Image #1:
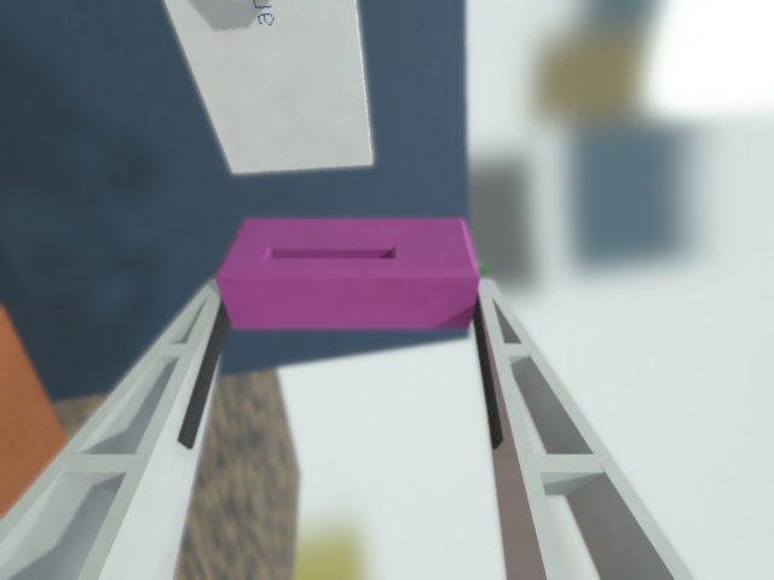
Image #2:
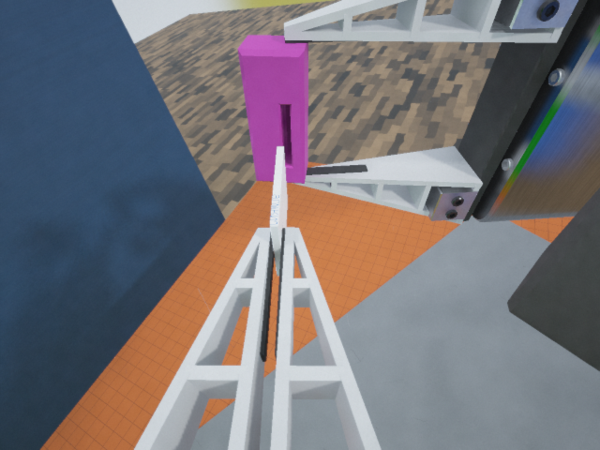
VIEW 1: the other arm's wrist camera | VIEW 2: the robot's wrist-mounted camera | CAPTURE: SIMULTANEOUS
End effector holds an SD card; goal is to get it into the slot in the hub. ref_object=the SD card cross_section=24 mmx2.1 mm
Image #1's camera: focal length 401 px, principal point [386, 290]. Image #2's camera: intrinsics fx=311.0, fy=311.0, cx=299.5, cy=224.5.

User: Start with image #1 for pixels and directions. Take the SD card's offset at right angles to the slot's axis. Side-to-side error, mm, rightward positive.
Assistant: -3.0 mm
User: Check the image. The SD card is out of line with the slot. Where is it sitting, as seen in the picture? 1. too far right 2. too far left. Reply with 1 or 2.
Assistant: 2
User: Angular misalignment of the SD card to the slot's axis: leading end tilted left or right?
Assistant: right
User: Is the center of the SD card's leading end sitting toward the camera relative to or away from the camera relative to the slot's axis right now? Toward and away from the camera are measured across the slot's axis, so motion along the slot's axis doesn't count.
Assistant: toward
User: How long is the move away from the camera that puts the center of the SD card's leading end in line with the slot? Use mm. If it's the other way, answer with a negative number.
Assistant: 0.8
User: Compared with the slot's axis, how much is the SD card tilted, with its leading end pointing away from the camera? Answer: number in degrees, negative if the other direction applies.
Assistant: 5
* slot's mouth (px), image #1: [330, 251]
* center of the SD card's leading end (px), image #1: [302, 167]
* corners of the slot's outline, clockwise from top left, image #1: [270, 246], [392, 246], [392, 256], [267, 256]
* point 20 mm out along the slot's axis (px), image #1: [319, 157]
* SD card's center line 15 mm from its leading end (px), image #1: [279, 73]
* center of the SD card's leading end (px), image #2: [282, 175]
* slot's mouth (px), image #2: [286, 138]
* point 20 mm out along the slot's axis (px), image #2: [277, 170]
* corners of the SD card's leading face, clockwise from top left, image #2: [277, 146], [283, 146], [287, 200], [281, 200]
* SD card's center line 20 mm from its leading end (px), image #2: [279, 220]
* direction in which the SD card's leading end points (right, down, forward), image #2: [0.01, -0.77, 0.64]
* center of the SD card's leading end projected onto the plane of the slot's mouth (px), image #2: [290, 145]
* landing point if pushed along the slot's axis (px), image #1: [315, 255]
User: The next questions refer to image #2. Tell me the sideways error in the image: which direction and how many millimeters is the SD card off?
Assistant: Right, 2.0 mm
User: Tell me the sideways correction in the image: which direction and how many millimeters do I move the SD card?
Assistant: Left, 2.0 mm
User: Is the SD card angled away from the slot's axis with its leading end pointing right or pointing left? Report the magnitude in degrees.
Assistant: left, 7 degrees
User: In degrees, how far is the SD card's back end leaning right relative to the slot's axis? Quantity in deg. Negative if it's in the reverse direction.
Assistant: 7
